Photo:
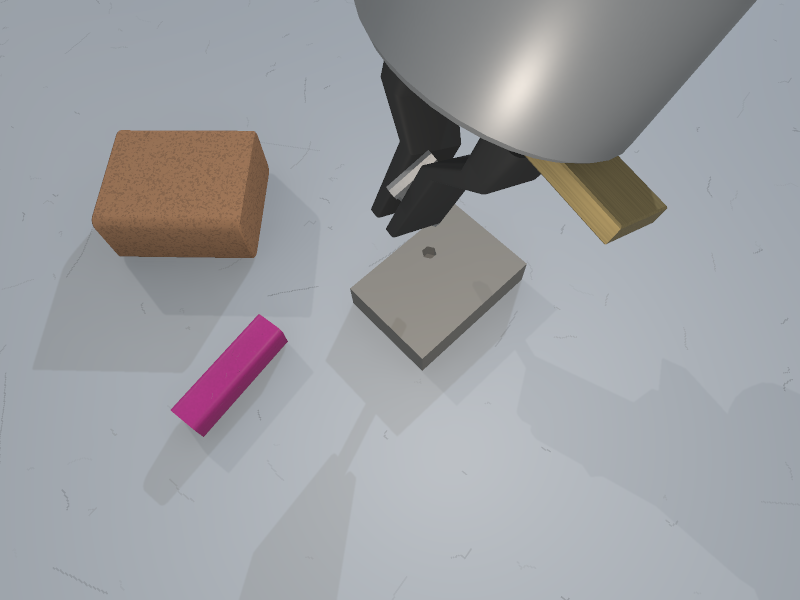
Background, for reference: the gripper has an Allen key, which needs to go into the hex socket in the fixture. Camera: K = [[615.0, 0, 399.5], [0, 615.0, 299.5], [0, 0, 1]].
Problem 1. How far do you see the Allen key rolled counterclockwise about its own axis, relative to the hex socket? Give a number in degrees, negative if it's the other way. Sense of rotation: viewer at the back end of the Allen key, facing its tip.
-10
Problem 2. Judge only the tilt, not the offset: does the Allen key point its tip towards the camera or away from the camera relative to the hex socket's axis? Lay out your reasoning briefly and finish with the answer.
Tip at [435, 220]
30 mm back along its center line: [406, 195]
If it were straight, that would be at [437, 164]
The difference has a component of 26.1 px towards the camera
At about 2.79 px/mm, that's 26.1 / 2.79 = 9.4 mm
Its back end leans asin(9.4 / 30) = 18° that way, so its tip points away from the camera
So: Away
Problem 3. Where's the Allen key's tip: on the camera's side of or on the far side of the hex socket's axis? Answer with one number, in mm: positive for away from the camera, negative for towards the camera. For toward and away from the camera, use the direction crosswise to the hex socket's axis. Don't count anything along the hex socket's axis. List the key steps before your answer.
Tip at [435, 220], hex socket at [429, 252]
Gap along the axis ≈ 16.0 mm
Pushed straight in, it lands at [434, 245]
Its miss has a component of 7.4 px away from the camera
Scale that way ≈ 2.4 px/mm
Offset = 7.4 / 2.4 = 3.1 mm
So: 3.1
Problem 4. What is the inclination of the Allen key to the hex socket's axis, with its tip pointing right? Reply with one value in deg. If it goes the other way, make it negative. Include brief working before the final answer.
Tip at [435, 220]
30 mm back along its center line: [406, 195]
If it were straight, that would be at [437, 164]
The difference has a component of 29.7 px left
At about 3.42 px/mm, that's 29.7 / 3.42 = 8.7 mm
Its back end leans asin(8.7 / 30) = 17° that way, so its tip points right
So: 17
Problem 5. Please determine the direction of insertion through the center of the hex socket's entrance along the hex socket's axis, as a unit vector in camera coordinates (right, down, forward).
[0.03, 0.43, 0.90]
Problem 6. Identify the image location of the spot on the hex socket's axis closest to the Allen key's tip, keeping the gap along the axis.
[429, 228]
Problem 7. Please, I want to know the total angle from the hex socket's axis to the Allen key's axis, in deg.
25
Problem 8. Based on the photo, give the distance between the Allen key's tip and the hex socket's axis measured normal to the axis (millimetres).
3.5
